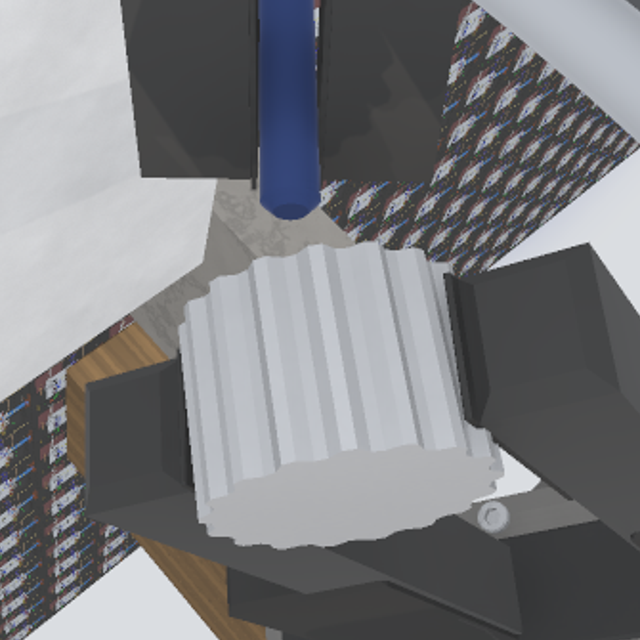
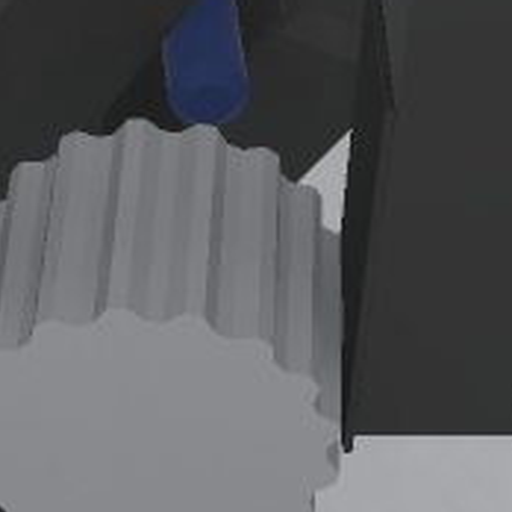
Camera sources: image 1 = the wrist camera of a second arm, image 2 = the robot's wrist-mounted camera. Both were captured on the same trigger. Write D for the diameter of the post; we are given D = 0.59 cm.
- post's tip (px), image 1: (290, 212)
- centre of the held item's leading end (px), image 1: (320, 313)
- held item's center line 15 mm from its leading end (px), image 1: (347, 475)
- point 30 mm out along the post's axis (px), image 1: (297, 522)
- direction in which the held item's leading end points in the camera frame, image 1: [-0.14, -0.86, 0.48]
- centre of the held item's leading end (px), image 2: (160, 263)
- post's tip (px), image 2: (209, 104)
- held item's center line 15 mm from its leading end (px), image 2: (146, 423)
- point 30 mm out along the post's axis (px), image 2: (251, 411)
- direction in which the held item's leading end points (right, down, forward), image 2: [0.06, -0.78, 0.62]
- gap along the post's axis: 12.7 mm
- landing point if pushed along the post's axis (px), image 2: (148, 143)
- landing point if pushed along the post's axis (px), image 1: (316, 186)
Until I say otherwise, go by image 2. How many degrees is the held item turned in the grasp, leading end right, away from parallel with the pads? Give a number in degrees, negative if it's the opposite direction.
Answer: 3.8
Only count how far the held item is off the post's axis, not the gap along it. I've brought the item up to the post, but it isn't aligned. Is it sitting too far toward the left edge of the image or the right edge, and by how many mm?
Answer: The left edge, 4.8 mm
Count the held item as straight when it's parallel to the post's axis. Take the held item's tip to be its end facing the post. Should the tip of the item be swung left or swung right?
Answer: It should be swung left.
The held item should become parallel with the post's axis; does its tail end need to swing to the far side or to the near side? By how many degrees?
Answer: far side, 0.9°
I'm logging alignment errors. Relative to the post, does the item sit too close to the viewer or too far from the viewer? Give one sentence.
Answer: It sits too far from the viewer.
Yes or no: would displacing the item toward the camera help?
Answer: Yes
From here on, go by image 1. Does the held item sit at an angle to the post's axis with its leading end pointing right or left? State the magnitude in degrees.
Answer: left, 6.8°
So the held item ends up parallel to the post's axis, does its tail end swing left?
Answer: yes
